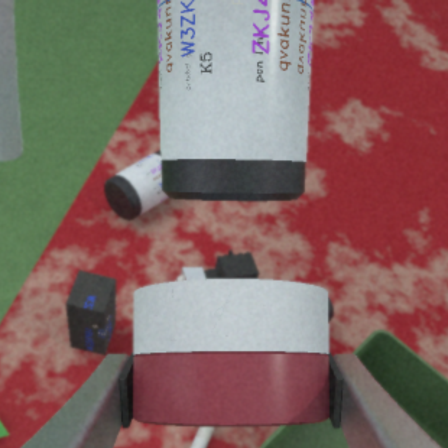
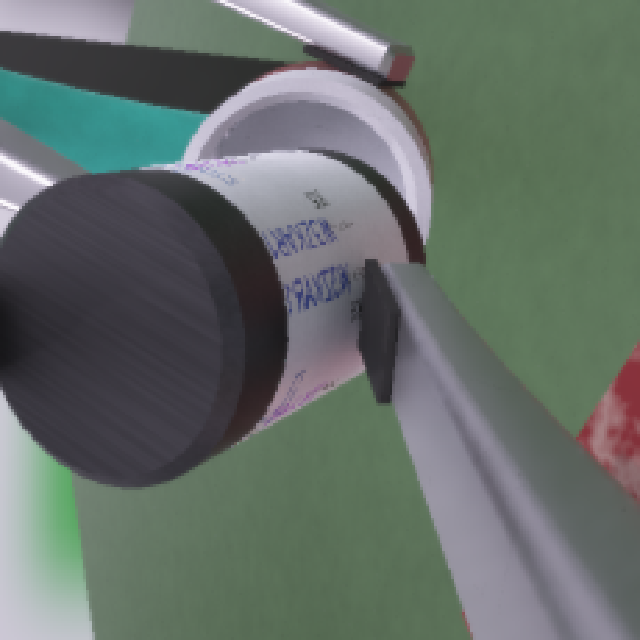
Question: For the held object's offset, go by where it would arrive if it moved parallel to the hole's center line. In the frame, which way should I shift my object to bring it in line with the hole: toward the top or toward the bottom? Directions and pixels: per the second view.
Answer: top

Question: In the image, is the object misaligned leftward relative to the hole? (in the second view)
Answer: No

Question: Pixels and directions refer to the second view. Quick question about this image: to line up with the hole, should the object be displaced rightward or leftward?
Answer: It should be displaced leftward.

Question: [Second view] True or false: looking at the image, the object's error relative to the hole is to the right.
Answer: True

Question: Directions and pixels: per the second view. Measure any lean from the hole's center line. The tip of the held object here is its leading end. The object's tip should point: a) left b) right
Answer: a

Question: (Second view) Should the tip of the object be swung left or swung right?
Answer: It should be swung left.

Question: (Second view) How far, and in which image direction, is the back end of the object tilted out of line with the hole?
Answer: 19° to the left

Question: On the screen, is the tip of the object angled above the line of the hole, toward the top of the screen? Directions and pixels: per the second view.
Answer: No

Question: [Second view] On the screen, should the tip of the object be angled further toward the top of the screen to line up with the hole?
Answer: Yes
